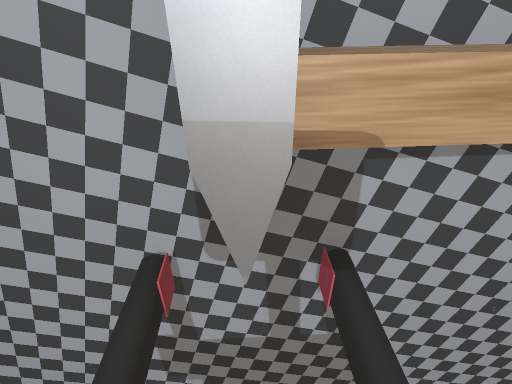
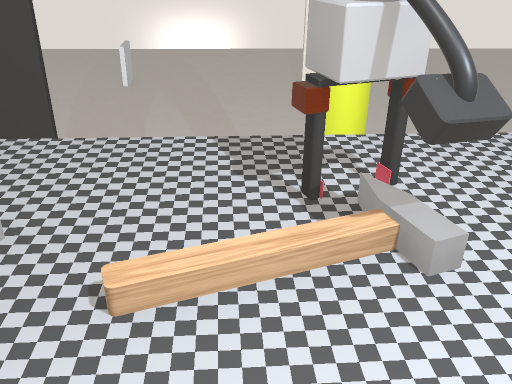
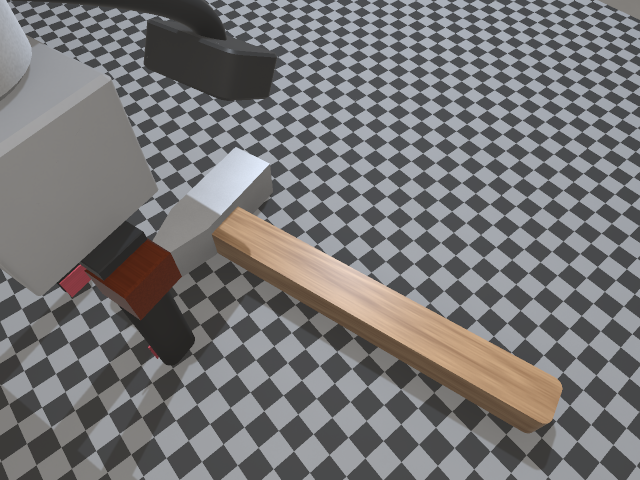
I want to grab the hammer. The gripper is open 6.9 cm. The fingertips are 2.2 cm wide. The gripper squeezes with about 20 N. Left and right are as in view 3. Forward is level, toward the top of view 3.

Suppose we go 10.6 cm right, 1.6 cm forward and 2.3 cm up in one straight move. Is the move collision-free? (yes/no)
no
